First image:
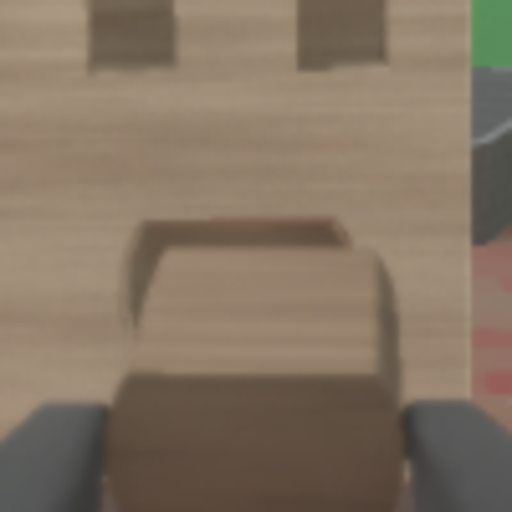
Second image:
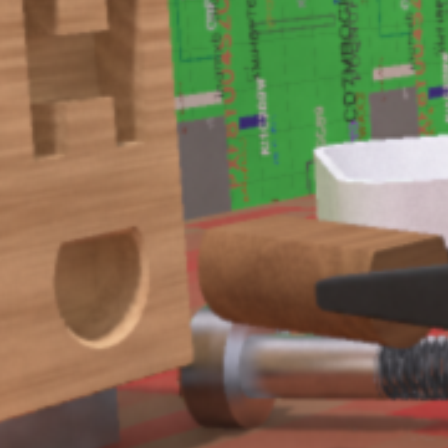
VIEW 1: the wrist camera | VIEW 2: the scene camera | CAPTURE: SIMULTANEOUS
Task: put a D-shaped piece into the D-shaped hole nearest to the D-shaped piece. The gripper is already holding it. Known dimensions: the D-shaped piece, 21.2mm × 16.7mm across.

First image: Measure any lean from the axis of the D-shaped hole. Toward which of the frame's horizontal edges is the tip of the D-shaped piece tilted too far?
Toward the top edge
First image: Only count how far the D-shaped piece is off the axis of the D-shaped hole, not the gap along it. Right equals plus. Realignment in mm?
-3 mm
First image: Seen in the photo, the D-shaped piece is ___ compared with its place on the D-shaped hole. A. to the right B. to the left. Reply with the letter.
A
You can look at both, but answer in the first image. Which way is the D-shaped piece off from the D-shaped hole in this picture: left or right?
right
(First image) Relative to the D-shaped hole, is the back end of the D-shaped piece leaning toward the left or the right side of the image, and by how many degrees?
Toward the left side, 3 degrees
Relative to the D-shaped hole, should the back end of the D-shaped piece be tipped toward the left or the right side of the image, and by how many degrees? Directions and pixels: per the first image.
Toward the right side, 3 degrees
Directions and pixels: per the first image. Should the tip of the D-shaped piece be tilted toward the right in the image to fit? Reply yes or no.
no
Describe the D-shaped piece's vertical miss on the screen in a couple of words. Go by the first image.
Too far up
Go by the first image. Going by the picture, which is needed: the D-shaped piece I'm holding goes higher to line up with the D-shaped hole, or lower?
lower
